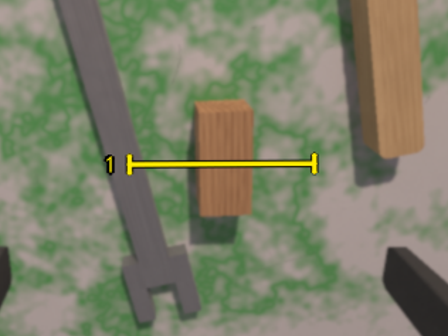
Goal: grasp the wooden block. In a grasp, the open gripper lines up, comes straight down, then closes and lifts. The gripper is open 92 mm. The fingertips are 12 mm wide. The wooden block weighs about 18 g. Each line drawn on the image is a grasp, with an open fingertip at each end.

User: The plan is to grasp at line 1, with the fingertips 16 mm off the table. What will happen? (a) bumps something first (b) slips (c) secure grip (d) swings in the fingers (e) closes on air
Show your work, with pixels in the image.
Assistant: Open fingertips: (129, 164) and (314, 163)
Way in: clear.
The fingers overlap it by 6 mm from their tips.
Width at the pads: 25 mm
Once gripped, the pads press on it head-on.
Weight: about 18 g
Center of mass: (222, 157), 2 mm horizontally from the middle of where it's gripped
The pads can hold that.
Answer: c
